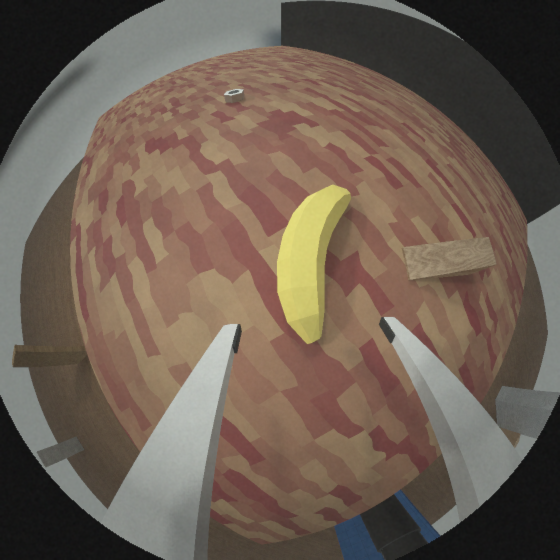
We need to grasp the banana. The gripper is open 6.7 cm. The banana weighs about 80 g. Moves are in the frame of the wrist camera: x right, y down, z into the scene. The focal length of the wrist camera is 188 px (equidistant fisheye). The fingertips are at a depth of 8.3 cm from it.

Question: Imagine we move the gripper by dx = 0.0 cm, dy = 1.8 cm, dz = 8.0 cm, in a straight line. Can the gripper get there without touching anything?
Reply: No.
